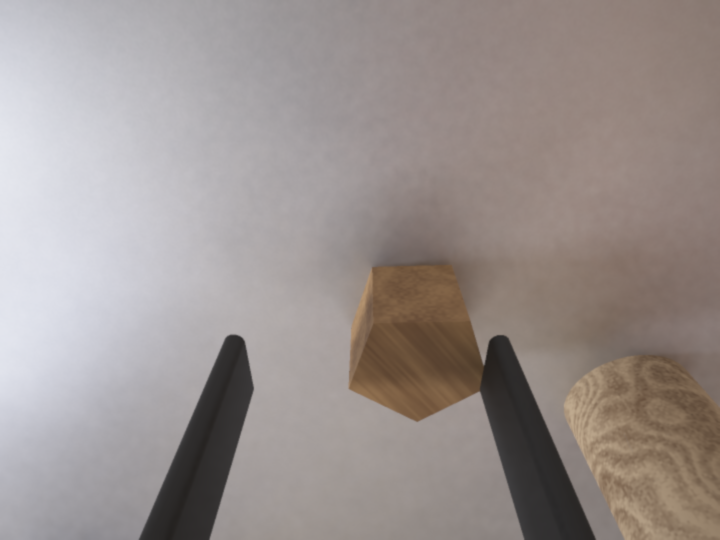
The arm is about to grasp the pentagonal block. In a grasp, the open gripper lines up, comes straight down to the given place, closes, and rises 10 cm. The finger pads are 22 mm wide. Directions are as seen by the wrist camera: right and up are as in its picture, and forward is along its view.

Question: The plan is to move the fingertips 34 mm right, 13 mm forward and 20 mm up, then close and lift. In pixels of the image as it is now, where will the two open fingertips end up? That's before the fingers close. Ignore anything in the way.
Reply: [370, 289] and [582, 289]

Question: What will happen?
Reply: A finger hits the pentagonal block on the way in.

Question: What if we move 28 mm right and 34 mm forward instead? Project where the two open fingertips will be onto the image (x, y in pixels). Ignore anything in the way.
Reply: [354, 343] and [536, 344]

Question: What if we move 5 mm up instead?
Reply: [249, 348] and [483, 348]

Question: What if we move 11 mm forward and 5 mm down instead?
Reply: [259, 374] and [473, 375]

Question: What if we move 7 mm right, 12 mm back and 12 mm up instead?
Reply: [265, 327] and [525, 328]

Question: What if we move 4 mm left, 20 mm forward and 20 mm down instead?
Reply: [253, 415] and [453, 416]
